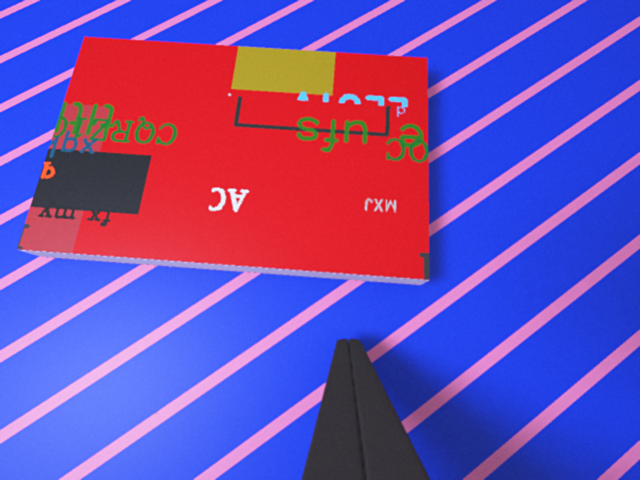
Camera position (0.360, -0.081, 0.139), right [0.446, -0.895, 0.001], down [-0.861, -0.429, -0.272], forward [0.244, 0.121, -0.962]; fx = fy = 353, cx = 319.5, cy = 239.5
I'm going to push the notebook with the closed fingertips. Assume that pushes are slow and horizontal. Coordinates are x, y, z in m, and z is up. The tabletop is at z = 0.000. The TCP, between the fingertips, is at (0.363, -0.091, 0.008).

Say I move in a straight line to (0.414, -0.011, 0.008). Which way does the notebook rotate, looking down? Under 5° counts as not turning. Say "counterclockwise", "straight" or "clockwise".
straight
